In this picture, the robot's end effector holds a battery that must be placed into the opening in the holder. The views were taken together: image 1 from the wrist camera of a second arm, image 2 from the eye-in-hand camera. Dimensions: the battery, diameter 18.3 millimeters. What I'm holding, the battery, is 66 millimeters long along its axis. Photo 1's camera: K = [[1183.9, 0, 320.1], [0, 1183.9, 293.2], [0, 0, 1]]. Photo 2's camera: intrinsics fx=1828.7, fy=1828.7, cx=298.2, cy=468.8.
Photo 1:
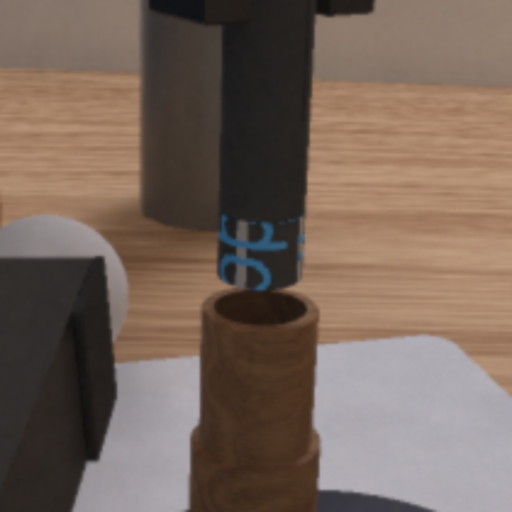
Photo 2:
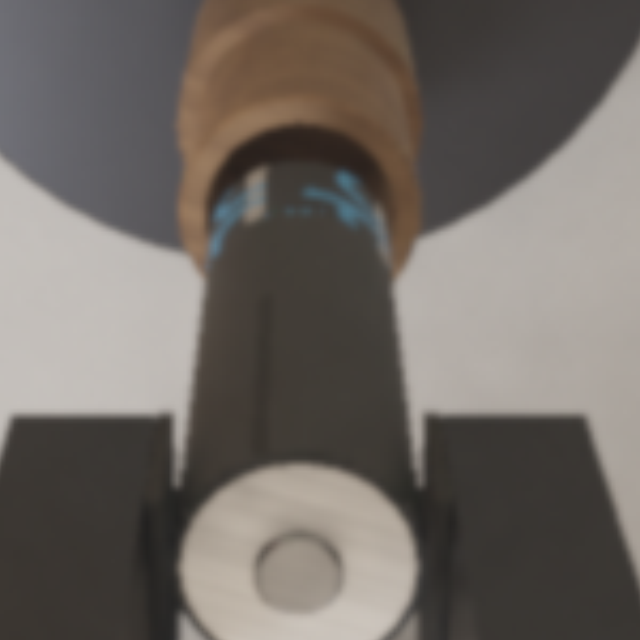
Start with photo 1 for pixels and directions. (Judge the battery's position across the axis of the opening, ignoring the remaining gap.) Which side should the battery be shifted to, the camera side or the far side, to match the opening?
The camera side, 1 mm.
